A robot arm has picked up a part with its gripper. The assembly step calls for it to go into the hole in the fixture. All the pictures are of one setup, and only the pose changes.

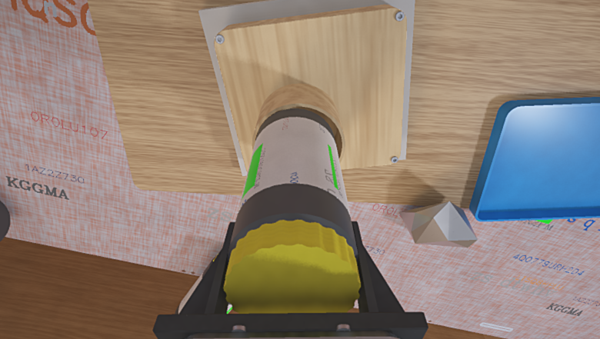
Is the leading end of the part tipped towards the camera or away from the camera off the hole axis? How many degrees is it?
0.0 degrees
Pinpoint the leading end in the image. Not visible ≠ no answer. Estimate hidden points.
(295, 144)
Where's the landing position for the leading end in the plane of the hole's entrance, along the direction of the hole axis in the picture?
(295, 143)

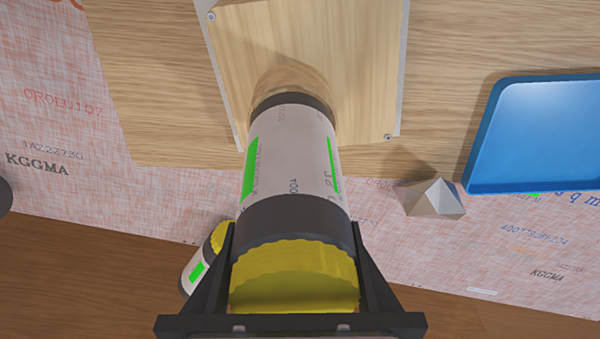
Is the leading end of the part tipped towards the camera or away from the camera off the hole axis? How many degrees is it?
4.5 degrees towards
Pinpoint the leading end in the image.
(291, 126)
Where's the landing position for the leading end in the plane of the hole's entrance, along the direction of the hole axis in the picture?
(292, 117)

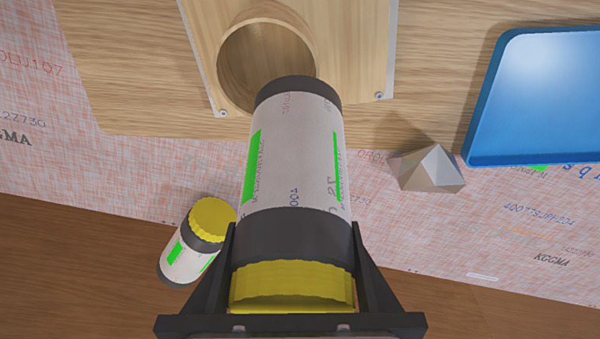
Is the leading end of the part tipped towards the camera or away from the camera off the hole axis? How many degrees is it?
15.2 degrees towards
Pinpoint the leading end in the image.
(298, 108)
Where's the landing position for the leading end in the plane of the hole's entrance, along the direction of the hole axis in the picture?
(298, 101)

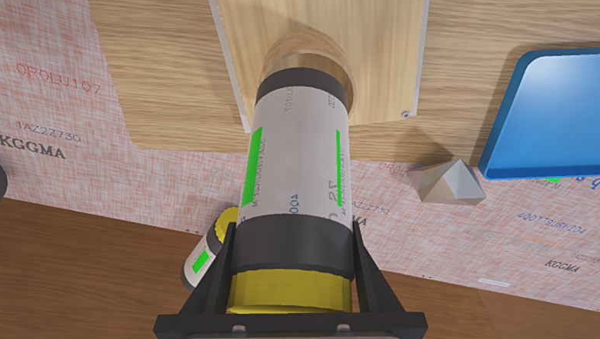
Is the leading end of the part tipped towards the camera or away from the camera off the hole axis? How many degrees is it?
20.8 degrees towards
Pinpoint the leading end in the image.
(301, 99)
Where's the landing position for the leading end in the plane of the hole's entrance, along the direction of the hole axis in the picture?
(301, 89)
